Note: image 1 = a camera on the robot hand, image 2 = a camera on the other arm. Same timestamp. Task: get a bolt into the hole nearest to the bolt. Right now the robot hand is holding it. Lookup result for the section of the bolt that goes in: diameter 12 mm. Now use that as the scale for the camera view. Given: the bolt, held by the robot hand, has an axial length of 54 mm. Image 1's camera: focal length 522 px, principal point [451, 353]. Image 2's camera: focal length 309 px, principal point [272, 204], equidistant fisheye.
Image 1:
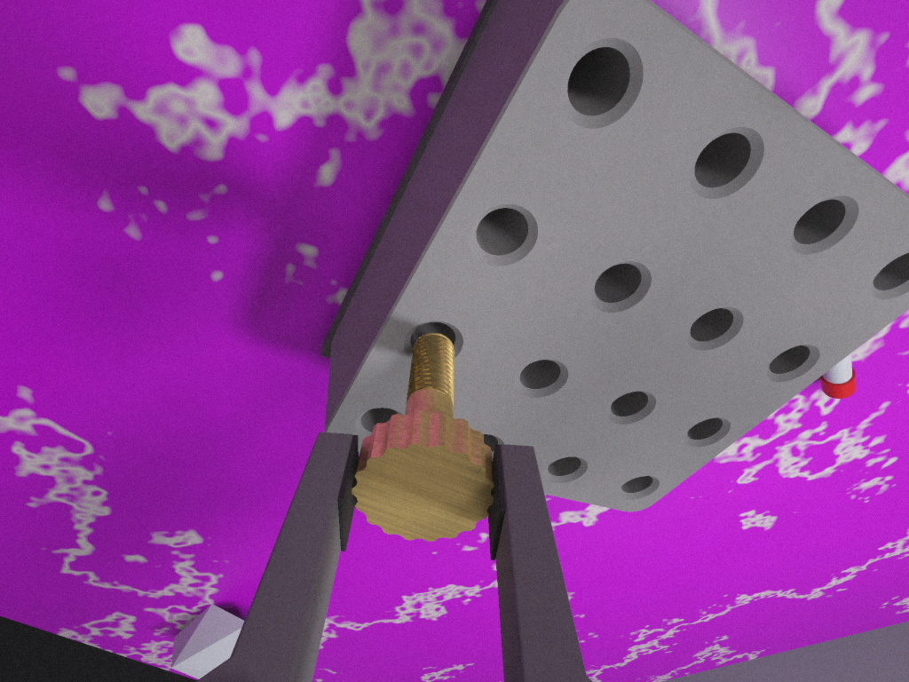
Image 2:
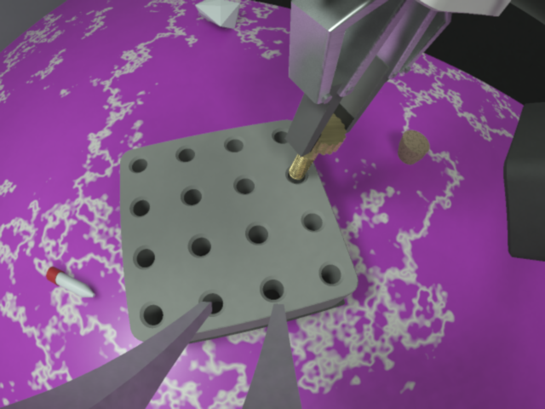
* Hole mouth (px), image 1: [433, 344]
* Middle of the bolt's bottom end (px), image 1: [433, 349]
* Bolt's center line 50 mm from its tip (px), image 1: [424, 481]
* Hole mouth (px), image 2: [296, 174]
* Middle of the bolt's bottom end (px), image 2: [296, 172]
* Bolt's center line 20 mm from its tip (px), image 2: [305, 157]
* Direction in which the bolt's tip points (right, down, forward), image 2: [-0.25, 0.43, 0.87]
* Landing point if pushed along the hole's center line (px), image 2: [296, 173]
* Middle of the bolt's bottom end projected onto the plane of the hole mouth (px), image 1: [433, 346]

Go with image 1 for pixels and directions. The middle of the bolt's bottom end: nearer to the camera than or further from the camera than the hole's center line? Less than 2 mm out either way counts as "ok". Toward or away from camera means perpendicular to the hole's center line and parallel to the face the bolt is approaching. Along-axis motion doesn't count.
ok

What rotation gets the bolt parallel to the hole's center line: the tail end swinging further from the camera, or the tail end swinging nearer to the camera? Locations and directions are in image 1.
Further

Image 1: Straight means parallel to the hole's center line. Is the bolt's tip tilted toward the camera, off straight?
No.

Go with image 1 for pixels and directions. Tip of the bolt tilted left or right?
Right

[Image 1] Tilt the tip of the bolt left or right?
Left
